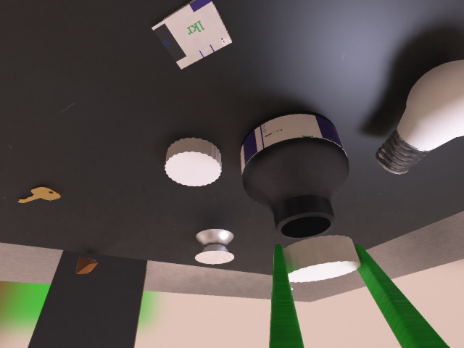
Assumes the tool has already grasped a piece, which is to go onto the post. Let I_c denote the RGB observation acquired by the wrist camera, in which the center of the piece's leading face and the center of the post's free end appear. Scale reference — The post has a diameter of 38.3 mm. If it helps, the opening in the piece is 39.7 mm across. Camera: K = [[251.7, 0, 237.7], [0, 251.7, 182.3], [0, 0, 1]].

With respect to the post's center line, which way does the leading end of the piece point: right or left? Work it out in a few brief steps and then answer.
Leading end at (314, 249)
10 mm back along its center line: (319, 265)
If it were straight, that would be at (318, 265)
The difference has a component of 0.8 px right
At about 1.79 px/mm, that's 0.8 / 1.79 = 0.4 mm
Its rear end leans asin(0.4 / 10) = 2° that way, so its leading end points left
Answer: Left
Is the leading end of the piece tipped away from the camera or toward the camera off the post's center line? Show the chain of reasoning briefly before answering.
Leading end at (314, 249)
10 mm back along its center line: (319, 265)
If it were straight, that would be at (318, 265)
The difference has a component of 0.3 px away from the camera
At about 0.5 px/mm, that's 0.3 / 0.5 = 0.6 mm
Its rear end leans asin(0.6 / 10) = 3° that way, so its leading end points toward the camera
Answer: Toward
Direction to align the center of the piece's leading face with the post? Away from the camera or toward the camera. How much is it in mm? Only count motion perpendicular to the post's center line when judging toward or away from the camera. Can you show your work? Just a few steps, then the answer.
Leading end at (314, 249), post at (305, 227)
Gap along the axis ≈ 14.8 mm
Pushed straight on, it lands at (309, 226)
Its miss has a component of 0.7 px toward the camera
Scale that way ≈ 0.65 px/mm
Offset = 0.7 / 0.65 = 1.1 mm
Answer: Away, 1.1 mm
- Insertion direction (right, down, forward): [-0.05, -0.81, 0.58]
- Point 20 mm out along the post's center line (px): (312, 258)
